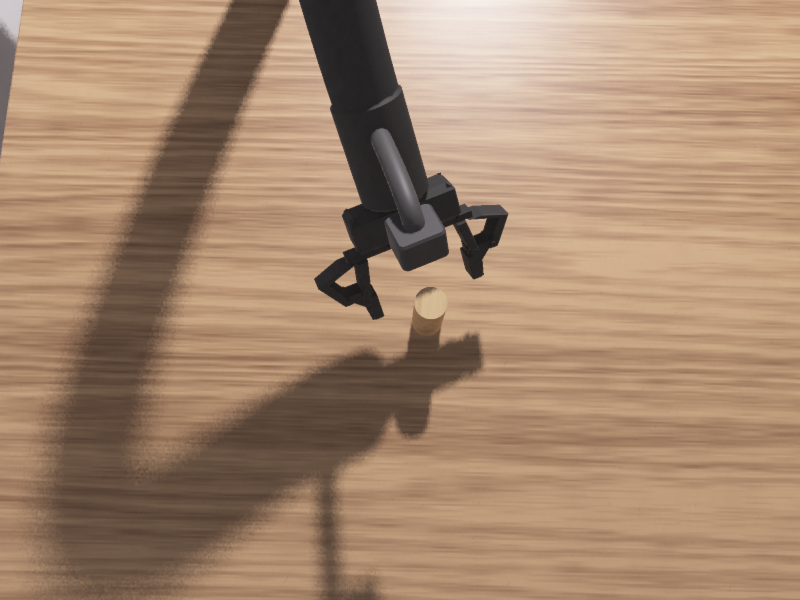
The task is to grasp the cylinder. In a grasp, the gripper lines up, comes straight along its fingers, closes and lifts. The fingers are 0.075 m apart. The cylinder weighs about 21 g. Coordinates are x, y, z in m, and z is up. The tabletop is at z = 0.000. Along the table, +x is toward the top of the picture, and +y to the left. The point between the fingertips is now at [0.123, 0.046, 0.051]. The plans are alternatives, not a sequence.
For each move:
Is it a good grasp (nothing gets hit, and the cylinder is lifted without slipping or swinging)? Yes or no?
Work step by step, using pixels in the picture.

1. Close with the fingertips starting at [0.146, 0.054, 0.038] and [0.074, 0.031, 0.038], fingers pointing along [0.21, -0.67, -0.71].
Open fingertips: [415, 268] and [444, 356]
Their height above the table: 0.038 m
Way in: clear.
The fingers overlap it by 0.026 m from their tips.
Width at the pads: 0.024 m
Once gripped, the pads press on it head-on.
Weight: about 21 g
Center of mass: [428, 312]
The pads can hold that.
Answer: Yes

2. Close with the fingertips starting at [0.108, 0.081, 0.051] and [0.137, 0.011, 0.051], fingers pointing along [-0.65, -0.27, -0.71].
Open fingertips: [381, 310] and [469, 274]
Their height above the table: 0.051 m
Way in: clear.
The fingers overlap it by 0.008 m from their tips.
They meet a corner or a slope.
That's too steep for friction to hold.
Answer: No

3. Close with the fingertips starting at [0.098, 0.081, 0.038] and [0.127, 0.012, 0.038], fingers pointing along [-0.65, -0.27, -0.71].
Open fingertips: [381, 326] and [467, 290]
Their height above the table: 0.038 m
Way in: clear.
The fingers overlap it by 0.021 m from their tips.
Width at the pads: 0.025 m
Once gripped, the pads press on it head-on.
Weight: about 21 g
Center of mass: [428, 312]
The pads can hold that.
Answer: Yes
